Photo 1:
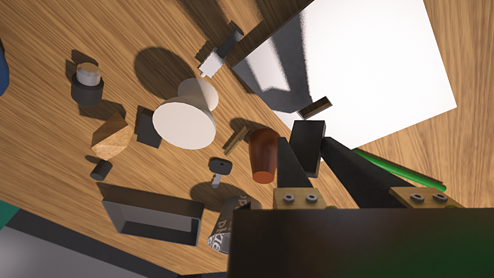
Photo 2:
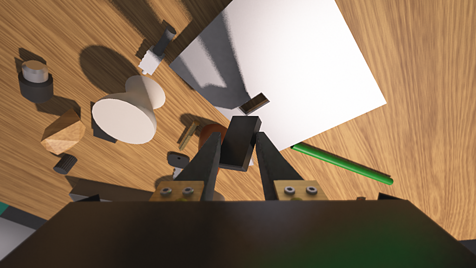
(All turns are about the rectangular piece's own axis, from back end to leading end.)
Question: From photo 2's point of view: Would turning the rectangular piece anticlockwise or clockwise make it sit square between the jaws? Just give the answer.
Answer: clockwise
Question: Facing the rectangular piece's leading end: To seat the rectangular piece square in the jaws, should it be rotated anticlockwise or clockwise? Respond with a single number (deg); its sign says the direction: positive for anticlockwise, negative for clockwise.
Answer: 24
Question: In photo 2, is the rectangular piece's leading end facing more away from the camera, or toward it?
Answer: away
